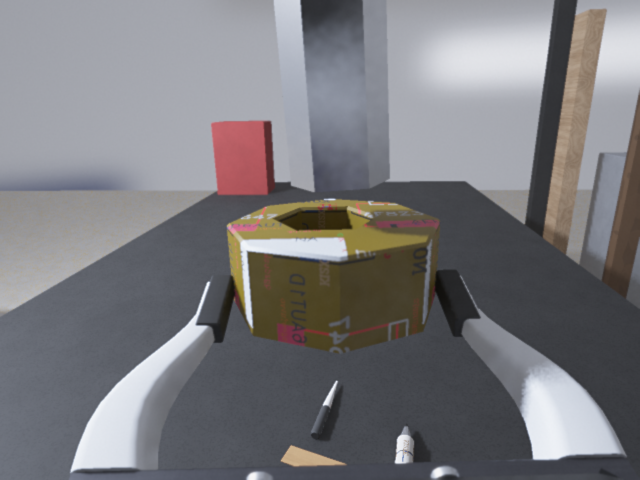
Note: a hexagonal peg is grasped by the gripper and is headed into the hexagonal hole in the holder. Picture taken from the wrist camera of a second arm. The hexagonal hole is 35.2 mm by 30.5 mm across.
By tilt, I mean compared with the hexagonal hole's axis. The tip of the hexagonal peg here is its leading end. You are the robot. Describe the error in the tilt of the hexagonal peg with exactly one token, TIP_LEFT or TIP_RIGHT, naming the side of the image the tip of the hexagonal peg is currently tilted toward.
TIP_RIGHT

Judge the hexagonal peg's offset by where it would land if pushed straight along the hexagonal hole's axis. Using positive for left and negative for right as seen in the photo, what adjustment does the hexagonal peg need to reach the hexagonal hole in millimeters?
+6 mm

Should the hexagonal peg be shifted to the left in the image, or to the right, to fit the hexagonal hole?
It should be shifted to the left.
